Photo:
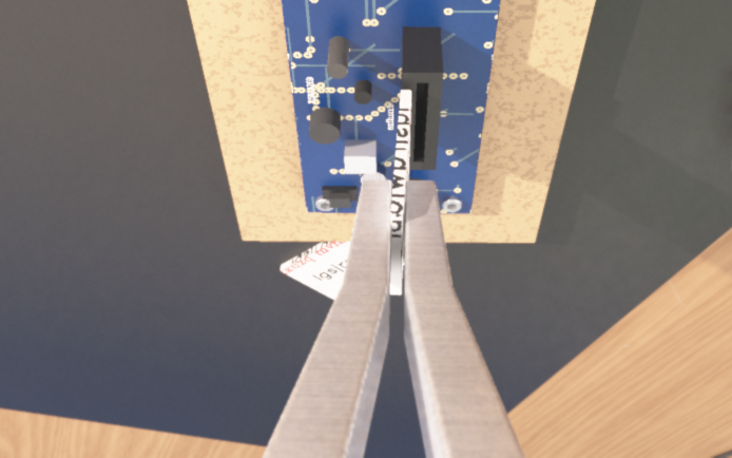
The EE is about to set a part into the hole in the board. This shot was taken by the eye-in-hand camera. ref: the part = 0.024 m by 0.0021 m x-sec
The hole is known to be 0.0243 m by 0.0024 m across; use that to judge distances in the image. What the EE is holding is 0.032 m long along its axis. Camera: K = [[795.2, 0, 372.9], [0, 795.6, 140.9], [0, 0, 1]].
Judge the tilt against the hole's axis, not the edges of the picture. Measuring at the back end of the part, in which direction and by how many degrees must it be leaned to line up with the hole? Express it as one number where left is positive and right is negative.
-3.5°
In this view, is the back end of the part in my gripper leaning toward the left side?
Yes
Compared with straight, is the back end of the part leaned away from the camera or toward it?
Toward the camera
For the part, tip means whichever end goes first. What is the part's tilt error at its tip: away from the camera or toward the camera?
The tip is off by 3.9° away from the camera.
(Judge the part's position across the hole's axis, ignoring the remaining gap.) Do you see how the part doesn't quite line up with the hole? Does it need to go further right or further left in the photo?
It needs to go further right.
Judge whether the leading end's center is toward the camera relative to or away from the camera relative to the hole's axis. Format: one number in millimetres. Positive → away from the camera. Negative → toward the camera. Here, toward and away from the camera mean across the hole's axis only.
0
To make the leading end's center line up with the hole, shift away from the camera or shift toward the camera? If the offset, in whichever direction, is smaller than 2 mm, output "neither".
neither
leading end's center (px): (405,133)
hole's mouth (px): (420,124)
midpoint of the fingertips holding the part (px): (398,208)
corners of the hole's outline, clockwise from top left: (416,82), (428,82), (424,161), (413,161)
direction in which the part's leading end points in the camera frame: [0.08, -0.70, 0.71]
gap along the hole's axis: 2 mm
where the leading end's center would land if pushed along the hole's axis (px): (405,126)
